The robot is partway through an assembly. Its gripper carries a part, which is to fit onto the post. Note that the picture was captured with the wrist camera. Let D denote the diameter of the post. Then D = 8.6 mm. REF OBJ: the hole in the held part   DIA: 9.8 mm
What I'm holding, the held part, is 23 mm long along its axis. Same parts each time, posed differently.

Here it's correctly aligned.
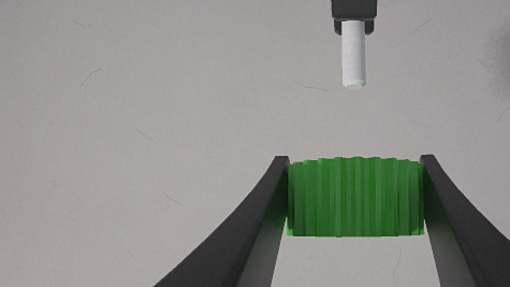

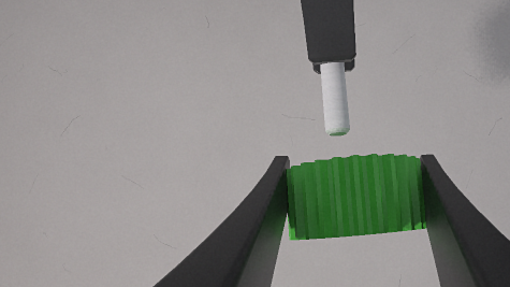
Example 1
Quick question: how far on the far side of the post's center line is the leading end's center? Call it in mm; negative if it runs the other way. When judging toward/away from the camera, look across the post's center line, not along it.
+3

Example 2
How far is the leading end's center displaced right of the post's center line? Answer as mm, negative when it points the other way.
+4

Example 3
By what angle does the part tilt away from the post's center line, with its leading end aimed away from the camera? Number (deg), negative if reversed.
+1

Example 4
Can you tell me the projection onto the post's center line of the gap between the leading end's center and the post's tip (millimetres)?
12 mm

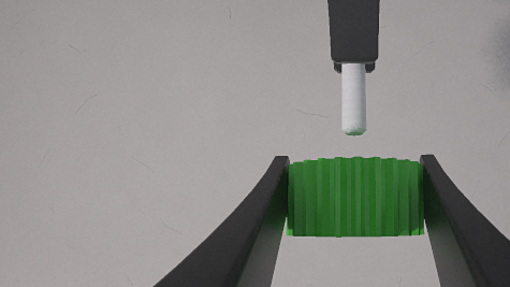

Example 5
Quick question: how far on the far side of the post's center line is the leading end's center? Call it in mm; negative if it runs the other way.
0

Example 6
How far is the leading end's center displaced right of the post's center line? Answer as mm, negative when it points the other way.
0

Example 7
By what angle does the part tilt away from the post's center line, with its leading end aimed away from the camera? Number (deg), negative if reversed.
0

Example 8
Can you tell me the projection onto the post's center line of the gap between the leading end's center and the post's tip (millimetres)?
12 mm

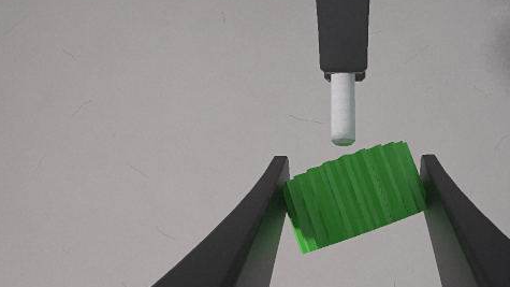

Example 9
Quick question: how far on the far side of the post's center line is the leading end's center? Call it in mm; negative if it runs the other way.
0

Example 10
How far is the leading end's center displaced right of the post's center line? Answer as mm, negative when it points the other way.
0

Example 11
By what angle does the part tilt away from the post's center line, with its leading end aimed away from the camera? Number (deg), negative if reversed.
+1

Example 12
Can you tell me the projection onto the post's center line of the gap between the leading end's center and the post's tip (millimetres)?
8 mm

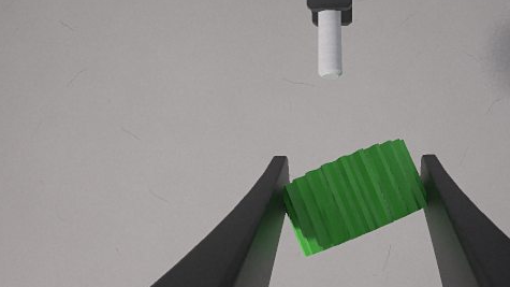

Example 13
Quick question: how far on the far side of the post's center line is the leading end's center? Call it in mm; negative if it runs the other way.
+3

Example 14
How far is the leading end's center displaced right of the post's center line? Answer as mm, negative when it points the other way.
+3

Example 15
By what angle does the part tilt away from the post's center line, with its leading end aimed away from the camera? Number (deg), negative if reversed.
+1

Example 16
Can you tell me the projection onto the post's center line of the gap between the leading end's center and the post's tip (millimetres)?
32 mm

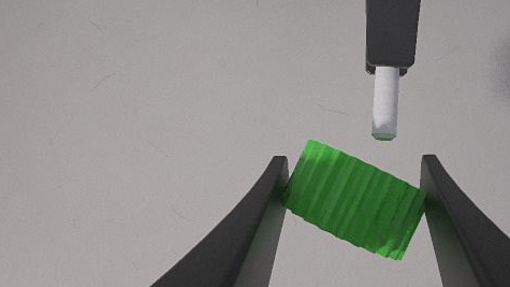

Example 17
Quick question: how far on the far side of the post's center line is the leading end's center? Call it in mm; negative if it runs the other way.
+3

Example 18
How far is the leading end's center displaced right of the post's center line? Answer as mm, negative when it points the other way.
-4

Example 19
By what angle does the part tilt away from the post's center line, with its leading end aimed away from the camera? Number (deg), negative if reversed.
-3

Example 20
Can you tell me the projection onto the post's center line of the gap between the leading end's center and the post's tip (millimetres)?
10 mm

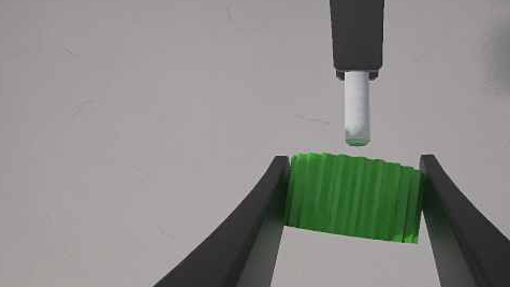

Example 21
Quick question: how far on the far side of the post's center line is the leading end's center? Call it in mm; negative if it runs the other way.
+4

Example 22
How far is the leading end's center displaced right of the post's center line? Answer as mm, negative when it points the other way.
0

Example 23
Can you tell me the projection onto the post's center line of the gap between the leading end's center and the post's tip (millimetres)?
7 mm

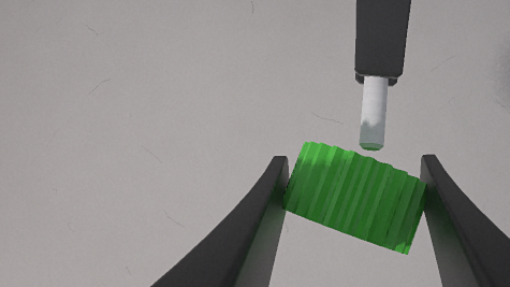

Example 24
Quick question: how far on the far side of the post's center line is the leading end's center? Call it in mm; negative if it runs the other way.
+2

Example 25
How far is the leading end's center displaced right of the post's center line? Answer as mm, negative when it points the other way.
-1

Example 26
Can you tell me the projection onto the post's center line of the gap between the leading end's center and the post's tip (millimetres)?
6 mm
